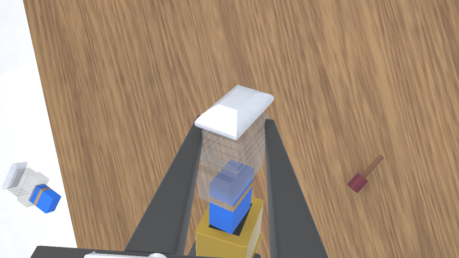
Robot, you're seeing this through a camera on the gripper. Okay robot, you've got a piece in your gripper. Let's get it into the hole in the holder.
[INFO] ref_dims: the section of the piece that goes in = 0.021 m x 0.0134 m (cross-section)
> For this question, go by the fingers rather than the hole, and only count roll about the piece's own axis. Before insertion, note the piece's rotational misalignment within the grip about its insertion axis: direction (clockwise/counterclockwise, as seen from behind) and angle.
Clockwise, 26°
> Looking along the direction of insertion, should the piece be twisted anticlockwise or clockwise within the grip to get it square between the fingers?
anticlockwise
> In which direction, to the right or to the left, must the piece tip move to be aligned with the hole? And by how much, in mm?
0.6 mm right
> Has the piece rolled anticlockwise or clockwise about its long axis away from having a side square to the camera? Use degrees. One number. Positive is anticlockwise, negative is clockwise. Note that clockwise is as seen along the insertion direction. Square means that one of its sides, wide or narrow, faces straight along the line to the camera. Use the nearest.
-26
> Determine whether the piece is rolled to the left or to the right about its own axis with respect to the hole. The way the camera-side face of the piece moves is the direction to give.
Left
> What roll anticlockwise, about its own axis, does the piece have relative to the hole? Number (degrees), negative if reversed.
-10
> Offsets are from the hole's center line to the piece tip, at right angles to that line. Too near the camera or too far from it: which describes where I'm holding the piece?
Too near the camera.
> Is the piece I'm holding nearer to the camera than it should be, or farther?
It's nearer than it should be.
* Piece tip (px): (230, 216)
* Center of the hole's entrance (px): (231, 214)
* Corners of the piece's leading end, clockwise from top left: (228, 200), (249, 209), (231, 234), (210, 224)
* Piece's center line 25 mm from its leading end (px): (232, 181)
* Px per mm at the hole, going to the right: 1.8
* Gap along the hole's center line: 3.0 mm
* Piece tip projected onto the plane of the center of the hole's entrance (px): (229, 220)
